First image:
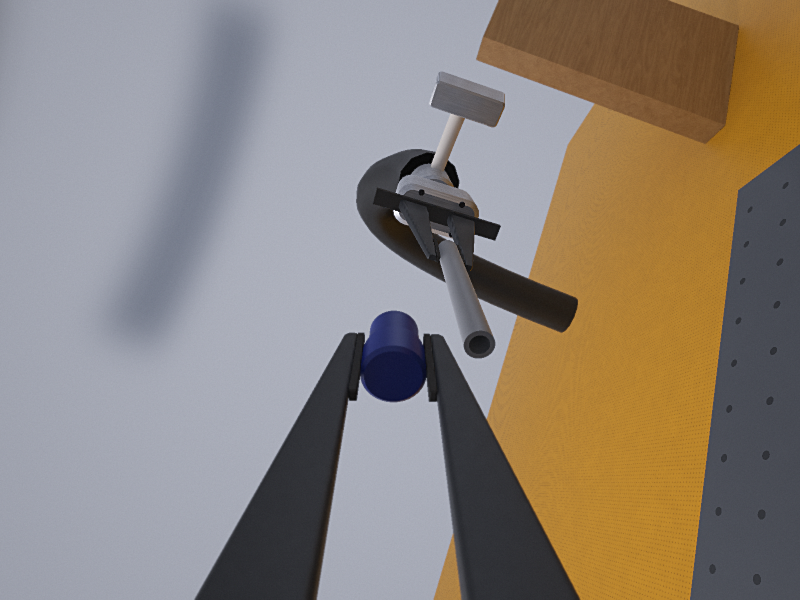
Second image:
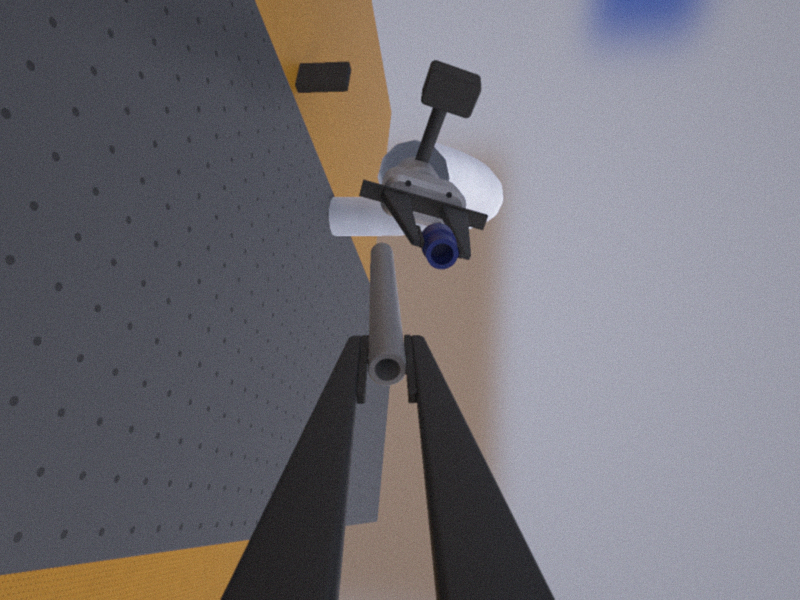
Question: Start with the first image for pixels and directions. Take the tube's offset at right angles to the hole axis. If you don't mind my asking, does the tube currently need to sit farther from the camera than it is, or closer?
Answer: closer
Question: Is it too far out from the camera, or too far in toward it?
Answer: Too far out from the camera, 13.3 mm.
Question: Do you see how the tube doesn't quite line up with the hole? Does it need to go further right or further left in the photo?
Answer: It needs to go further left.
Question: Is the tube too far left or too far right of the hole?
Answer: right
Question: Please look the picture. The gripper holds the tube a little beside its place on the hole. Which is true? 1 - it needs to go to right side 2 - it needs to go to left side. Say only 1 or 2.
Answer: 2
